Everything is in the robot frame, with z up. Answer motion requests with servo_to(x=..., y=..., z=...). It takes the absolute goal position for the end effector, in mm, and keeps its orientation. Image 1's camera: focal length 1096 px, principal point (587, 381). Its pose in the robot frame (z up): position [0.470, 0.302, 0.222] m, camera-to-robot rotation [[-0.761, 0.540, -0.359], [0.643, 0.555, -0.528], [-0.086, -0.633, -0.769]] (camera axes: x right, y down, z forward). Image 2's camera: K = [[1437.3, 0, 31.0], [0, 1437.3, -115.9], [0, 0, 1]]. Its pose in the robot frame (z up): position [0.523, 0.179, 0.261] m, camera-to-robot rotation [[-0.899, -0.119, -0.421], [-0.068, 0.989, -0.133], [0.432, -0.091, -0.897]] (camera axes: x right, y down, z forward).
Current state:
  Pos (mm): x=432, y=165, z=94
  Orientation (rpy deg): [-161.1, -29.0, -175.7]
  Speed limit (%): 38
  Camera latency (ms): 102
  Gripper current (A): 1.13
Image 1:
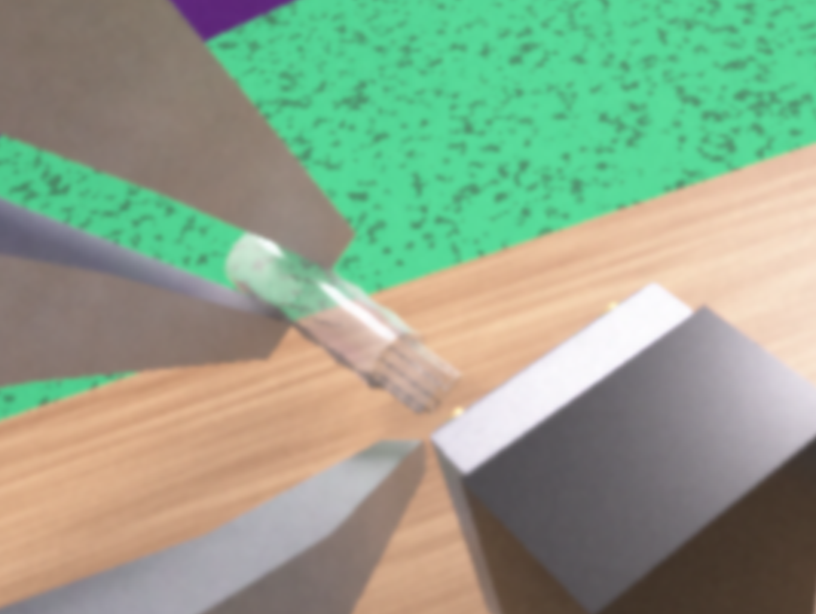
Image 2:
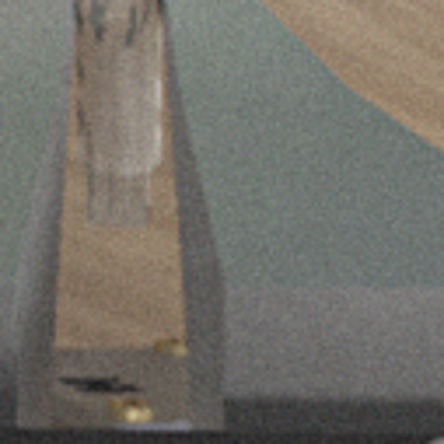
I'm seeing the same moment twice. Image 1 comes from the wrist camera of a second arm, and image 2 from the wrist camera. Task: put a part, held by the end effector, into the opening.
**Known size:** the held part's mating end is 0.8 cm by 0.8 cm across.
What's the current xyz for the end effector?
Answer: x=432, y=165, z=94

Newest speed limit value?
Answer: 38%
